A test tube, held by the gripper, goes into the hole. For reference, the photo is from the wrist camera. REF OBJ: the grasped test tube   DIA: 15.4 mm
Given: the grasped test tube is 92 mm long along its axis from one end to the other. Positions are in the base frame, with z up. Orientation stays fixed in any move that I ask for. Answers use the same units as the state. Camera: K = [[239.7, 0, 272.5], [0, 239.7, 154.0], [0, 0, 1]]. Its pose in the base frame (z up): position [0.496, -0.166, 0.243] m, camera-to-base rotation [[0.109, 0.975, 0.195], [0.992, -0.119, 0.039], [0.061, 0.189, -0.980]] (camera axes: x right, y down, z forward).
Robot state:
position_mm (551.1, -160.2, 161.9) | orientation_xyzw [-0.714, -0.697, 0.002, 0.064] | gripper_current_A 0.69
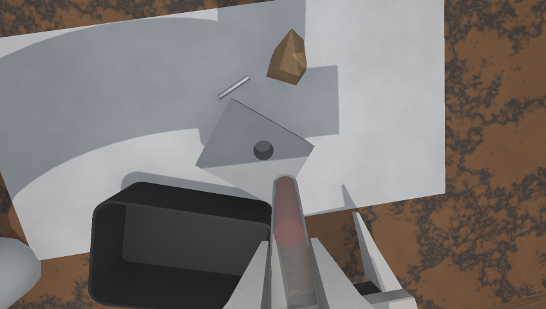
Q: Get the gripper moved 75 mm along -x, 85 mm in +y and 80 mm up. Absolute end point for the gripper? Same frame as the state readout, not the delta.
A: (476.1, -75.2, 241.9)

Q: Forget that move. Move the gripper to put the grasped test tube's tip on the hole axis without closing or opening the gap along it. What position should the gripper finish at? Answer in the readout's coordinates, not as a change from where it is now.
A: (537.7, -171.1, 161.9)
